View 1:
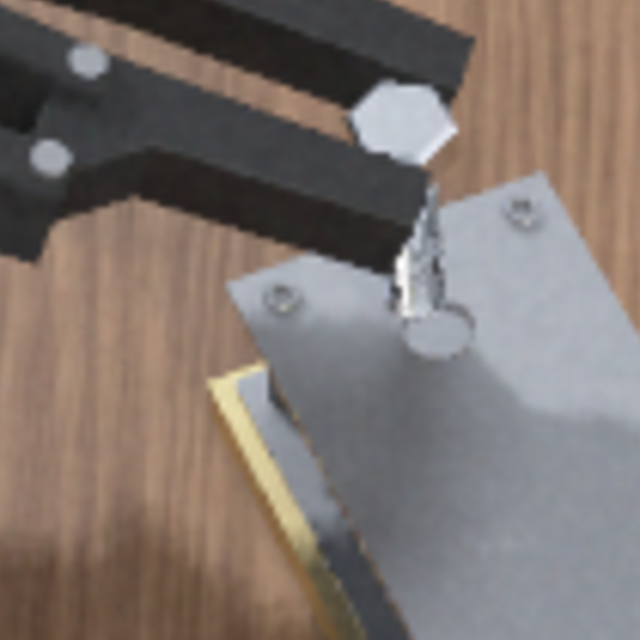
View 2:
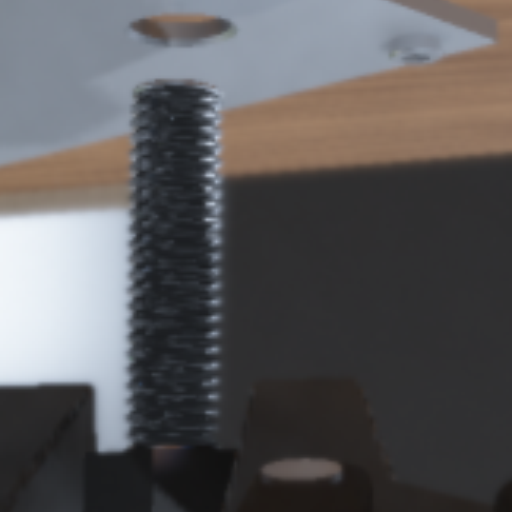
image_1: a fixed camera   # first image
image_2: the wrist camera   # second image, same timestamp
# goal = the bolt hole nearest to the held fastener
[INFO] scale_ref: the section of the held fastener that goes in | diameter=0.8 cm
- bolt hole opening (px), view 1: x=437, y=327
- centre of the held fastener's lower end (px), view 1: x=415, y=296
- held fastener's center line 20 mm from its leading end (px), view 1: x=407, y=201
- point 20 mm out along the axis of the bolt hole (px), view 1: x=435, y=232
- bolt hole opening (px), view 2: x=181, y=30
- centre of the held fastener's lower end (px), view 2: x=176, y=90
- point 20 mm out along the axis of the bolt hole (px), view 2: x=185, y=257
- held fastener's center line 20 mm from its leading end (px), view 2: x=172, y=326
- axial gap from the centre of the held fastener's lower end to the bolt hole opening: 6 mm
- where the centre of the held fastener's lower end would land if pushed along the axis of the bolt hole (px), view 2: x=175, y=21
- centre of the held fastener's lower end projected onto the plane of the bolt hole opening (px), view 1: x=415, y=325
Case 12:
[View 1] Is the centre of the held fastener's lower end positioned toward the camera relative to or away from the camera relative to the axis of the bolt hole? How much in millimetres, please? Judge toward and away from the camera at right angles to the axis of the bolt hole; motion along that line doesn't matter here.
away, 1 mm
